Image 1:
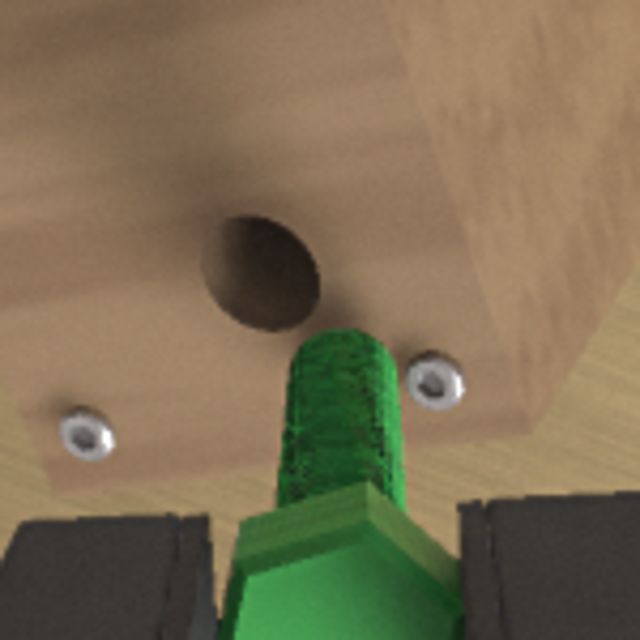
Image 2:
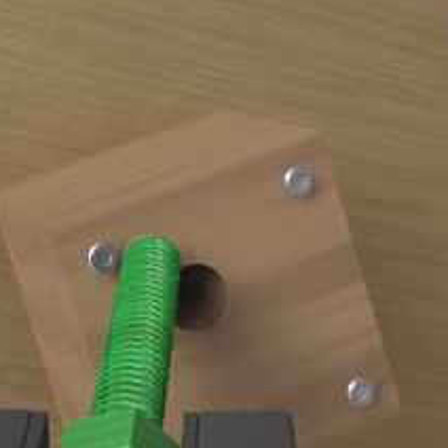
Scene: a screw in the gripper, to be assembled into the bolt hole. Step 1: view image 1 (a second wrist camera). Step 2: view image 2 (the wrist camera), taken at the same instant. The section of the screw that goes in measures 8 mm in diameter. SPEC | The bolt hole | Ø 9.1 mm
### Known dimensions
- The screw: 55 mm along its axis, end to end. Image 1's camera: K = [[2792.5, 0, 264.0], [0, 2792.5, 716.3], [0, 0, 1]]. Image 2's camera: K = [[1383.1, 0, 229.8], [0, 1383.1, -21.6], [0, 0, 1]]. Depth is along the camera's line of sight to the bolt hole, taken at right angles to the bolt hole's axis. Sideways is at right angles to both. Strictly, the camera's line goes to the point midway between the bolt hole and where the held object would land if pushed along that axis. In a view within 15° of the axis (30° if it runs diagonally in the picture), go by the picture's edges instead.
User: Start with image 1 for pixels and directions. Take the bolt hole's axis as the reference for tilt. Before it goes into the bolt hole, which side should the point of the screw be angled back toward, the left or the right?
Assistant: It should be angled back toward the right.
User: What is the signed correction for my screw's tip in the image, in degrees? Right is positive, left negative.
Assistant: 8°
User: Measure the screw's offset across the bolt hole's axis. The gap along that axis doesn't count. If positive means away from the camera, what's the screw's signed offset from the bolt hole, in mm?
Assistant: +1 mm
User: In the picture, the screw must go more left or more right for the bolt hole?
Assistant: More left
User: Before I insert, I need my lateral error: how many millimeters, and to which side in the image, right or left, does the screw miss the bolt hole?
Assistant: 9 mm, right
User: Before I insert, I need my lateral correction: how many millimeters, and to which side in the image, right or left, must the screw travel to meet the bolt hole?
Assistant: 9 mm, left
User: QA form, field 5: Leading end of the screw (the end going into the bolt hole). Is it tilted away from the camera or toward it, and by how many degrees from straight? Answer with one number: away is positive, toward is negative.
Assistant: 25°
